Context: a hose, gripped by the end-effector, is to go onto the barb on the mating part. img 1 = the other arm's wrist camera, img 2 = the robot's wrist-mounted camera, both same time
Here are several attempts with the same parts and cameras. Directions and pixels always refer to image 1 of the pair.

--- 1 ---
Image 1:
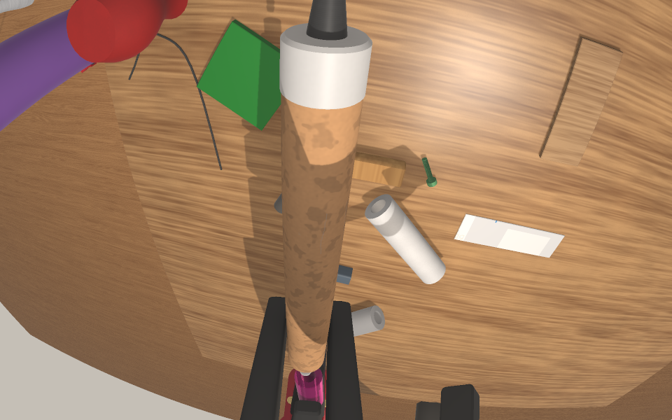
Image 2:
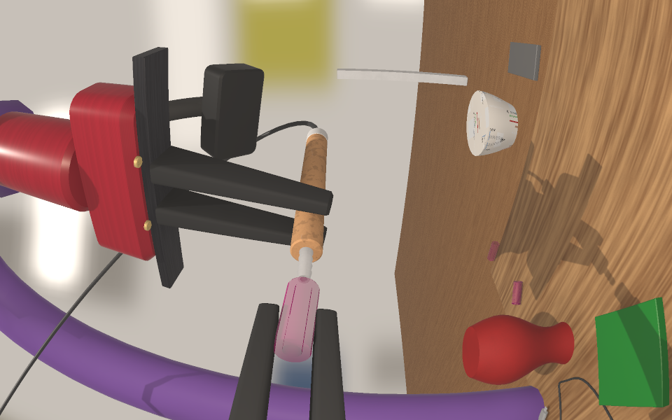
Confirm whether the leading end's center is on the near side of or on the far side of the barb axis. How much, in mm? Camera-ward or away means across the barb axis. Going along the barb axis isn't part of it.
0.1 mm to the far side

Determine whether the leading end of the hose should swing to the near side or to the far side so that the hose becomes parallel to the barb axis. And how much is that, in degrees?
4° to the near side

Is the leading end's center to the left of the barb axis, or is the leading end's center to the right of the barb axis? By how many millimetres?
1.2 mm right
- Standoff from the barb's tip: 5.6 mm

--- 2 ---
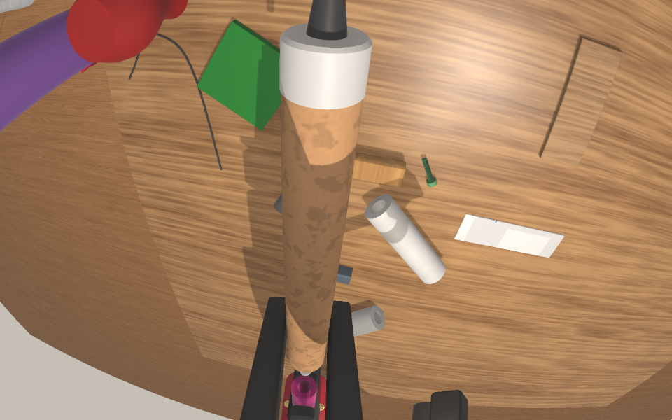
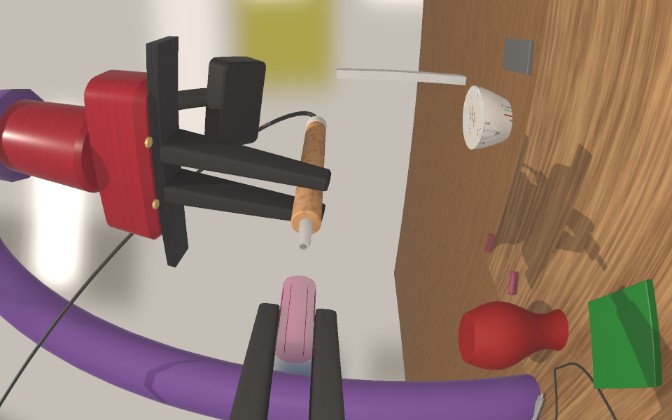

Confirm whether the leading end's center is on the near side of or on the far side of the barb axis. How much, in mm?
0.0 mm

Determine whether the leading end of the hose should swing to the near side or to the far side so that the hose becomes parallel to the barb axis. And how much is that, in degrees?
0°

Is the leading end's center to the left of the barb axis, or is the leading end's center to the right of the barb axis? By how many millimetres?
0.2 mm left
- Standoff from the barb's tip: 20.0 mm

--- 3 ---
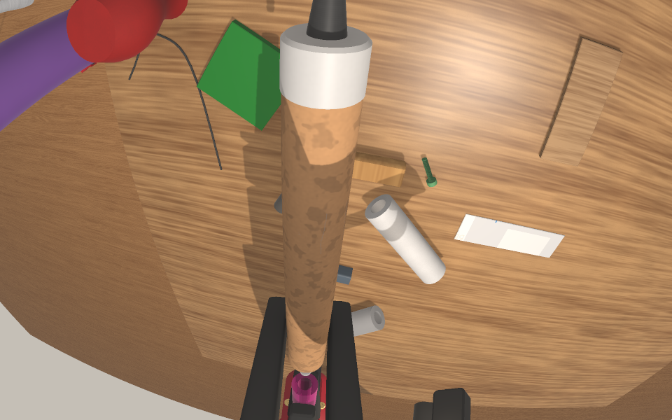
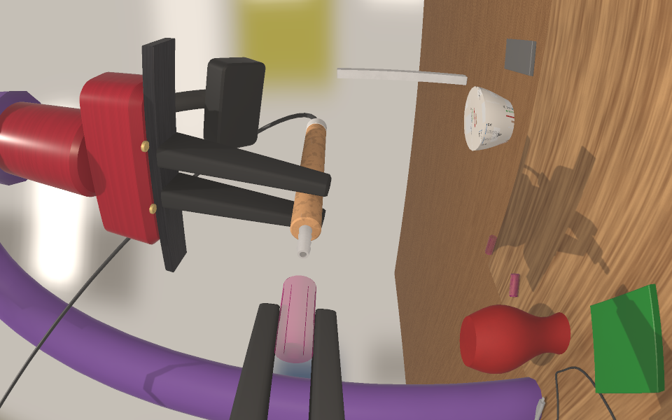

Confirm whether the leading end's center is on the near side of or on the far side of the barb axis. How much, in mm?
0.0 mm

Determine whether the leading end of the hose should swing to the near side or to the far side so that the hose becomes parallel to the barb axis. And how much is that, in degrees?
0°

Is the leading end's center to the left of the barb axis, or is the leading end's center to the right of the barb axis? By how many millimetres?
0.0 mm
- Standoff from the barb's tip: 15.8 mm

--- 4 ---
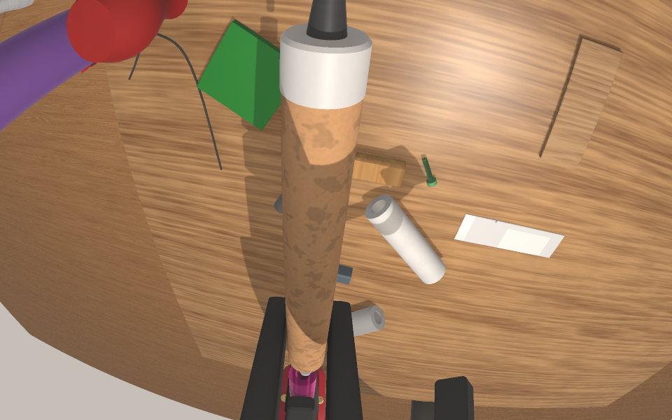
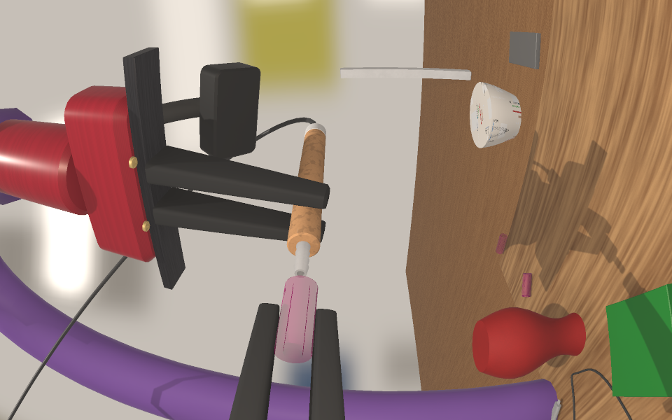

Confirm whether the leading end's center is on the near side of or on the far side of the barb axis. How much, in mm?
0.8 mm to the far side

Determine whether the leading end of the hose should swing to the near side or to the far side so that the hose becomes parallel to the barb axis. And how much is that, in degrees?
2° to the near side

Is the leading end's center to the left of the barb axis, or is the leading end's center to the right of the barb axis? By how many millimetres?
1.0 mm left
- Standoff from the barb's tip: 4.9 mm

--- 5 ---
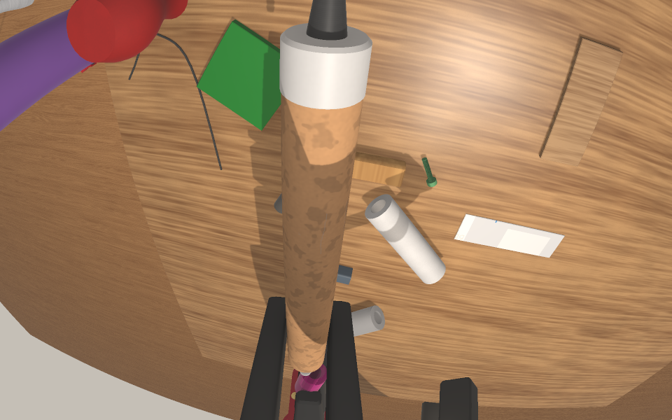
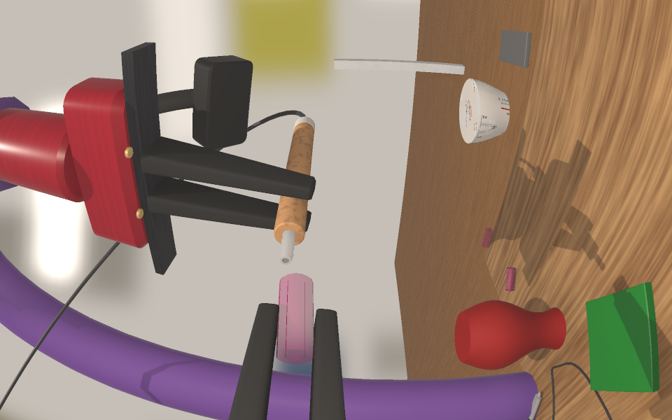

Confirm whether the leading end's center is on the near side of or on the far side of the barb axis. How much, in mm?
4.6 mm to the far side

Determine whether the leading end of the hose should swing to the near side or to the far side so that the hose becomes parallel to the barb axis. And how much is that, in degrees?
3° to the far side

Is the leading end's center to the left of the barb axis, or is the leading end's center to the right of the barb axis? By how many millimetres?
3.7 mm right
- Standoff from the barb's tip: 13.5 mm

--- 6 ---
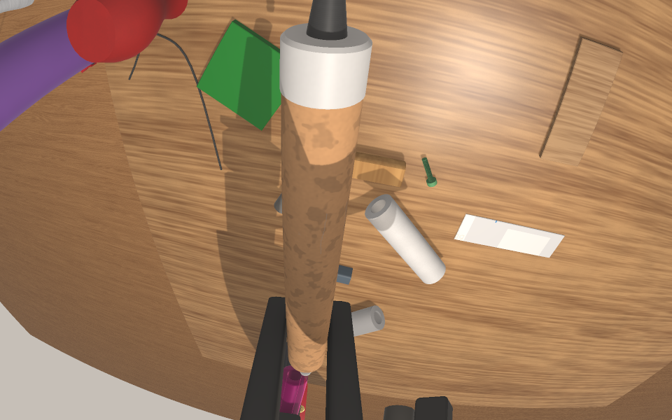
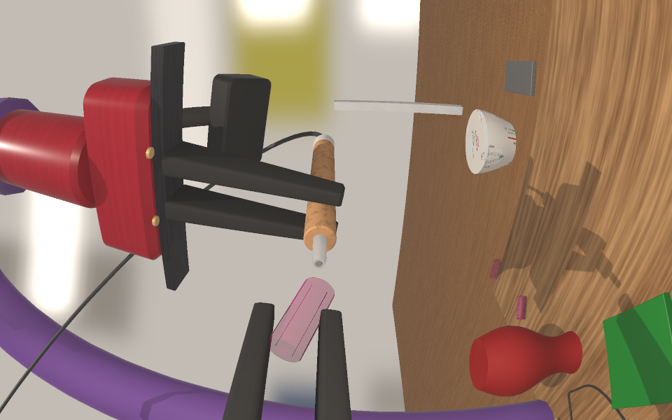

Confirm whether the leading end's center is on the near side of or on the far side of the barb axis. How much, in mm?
1.1 mm to the far side

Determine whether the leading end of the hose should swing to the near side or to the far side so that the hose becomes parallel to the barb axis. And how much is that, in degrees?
20° to the near side

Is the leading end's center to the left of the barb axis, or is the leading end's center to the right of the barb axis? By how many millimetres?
4.2 mm left
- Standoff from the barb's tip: 8.0 mm
